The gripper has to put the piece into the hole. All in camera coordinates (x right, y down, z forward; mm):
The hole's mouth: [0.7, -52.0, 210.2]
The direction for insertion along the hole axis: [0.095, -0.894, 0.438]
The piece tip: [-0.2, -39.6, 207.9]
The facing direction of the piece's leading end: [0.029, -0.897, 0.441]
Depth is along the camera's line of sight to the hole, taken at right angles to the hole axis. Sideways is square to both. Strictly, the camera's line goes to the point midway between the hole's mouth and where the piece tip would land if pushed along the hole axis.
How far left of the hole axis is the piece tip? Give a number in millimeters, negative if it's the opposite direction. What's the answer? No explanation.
-0.5

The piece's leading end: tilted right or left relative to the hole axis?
Left

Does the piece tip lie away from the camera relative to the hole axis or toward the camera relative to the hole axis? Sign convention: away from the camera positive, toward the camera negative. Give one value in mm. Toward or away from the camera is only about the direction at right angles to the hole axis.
+3.4
